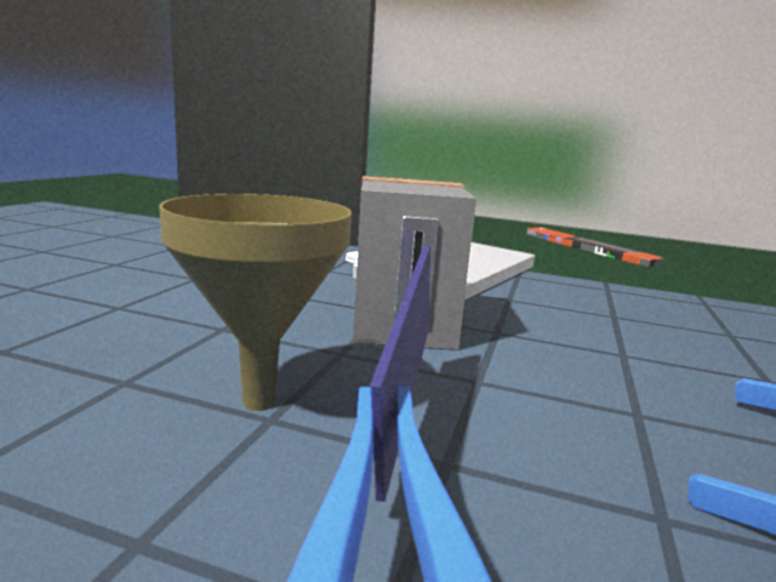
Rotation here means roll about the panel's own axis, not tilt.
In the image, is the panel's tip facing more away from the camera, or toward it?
away

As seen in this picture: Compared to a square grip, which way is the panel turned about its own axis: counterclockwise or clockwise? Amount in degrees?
counterclockwise, 1 degree

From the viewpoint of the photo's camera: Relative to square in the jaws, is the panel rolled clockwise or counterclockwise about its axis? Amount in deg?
counterclockwise, 1 degree
